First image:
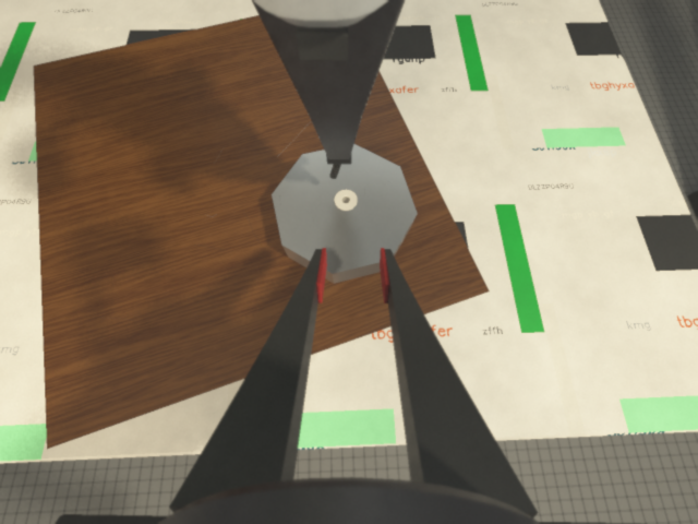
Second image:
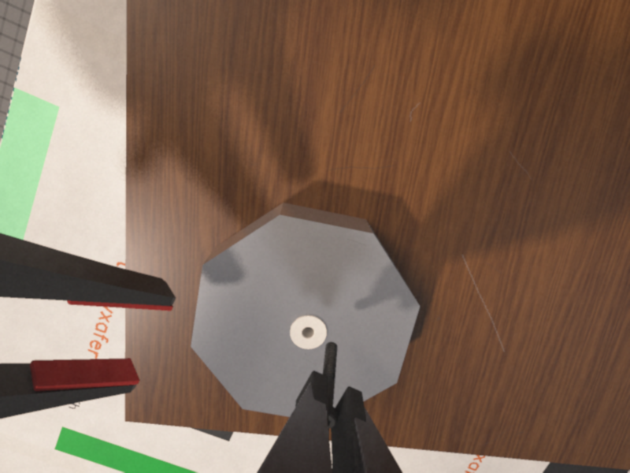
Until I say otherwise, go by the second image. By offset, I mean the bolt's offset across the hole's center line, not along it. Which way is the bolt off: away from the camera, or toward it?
toward
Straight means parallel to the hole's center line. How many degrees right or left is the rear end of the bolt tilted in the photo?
7° left.
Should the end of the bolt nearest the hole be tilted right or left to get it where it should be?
left
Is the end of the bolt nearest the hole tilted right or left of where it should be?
right
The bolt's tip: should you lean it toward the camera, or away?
away
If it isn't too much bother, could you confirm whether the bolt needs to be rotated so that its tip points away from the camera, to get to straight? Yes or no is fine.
Yes
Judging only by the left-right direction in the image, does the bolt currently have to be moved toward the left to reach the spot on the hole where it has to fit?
Yes
